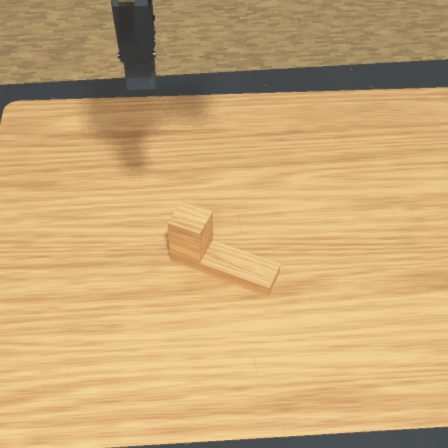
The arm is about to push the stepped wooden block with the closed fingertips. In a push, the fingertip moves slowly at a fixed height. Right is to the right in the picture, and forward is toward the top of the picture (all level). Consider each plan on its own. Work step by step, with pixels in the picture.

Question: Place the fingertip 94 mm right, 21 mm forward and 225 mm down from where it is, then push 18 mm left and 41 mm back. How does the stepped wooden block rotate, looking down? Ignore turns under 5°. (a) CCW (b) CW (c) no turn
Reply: Center of mass: [208, 247]
Path: [250, 243] to [234, 275]
Looking along the push, its line passes 33 mm left of the center of mass.
Pushing on the left turns it clockwise.
Answer: b

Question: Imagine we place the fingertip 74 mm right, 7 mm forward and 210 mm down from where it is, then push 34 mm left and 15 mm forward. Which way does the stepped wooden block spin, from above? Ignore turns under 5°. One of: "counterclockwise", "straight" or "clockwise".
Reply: Center of mass: [208, 247]
Path: [232, 245] to [198, 233]
Looking along the push, its line passes 14 mm right of the center of mass.
Pushing on the right turns it counterclockwise.
Answer: counterclockwise

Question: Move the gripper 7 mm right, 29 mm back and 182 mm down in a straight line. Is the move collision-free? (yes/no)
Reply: Path of the gripper's tip: [141, 81] to [162, 256]
Height above the table: 231 mm to 49 mm
Nothing is in the way.
Answer: yes

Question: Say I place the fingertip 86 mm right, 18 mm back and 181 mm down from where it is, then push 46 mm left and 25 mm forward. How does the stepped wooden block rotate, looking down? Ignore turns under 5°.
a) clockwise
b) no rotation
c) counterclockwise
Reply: Center of mass: [208, 247]
Path: [245, 247] to [197, 227]
Looking along the push, its line passes 2 mm left of the center of mass.
That leaves almost no lever to turn it.
Answer: b
